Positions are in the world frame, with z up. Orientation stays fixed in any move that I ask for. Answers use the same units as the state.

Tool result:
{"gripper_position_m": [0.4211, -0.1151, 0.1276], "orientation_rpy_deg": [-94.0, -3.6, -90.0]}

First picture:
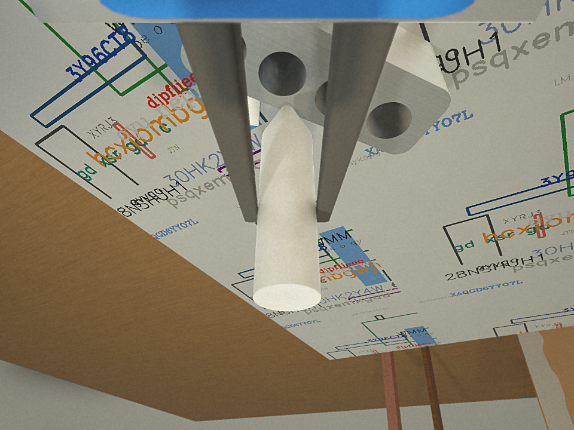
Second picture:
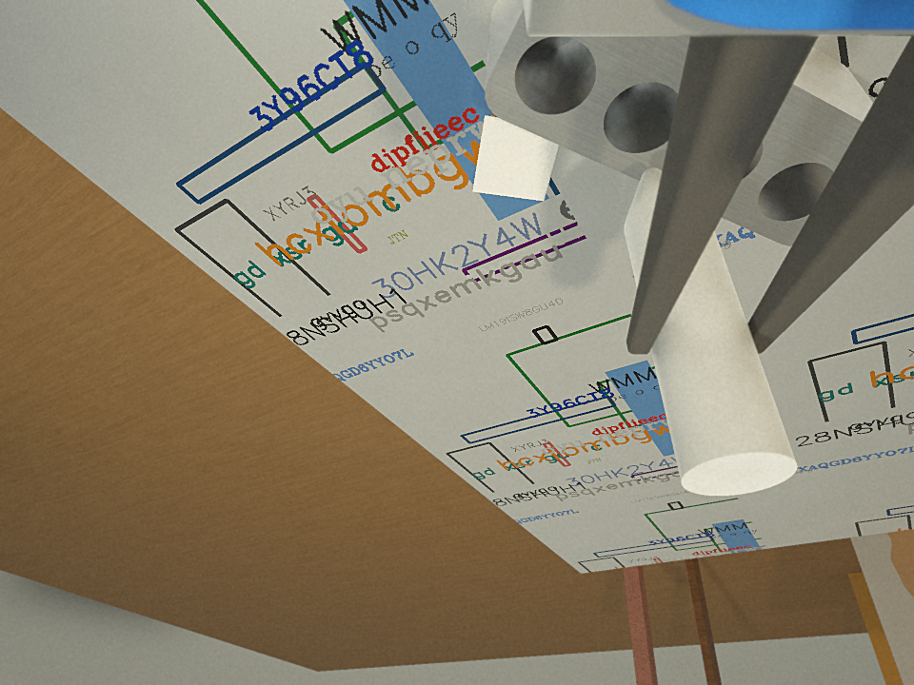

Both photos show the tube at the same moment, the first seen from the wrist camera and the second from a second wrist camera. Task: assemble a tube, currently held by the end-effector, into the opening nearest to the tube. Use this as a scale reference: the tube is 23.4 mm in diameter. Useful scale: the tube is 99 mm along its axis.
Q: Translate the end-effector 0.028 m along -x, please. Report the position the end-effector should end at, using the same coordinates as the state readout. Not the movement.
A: [0.3931, -0.1151, 0.1276]
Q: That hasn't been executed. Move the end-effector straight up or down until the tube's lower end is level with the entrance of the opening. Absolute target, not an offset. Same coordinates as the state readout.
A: [0.4211, -0.1151, 0.1131]
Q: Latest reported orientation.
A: [-94.0, -3.6, -90.0]
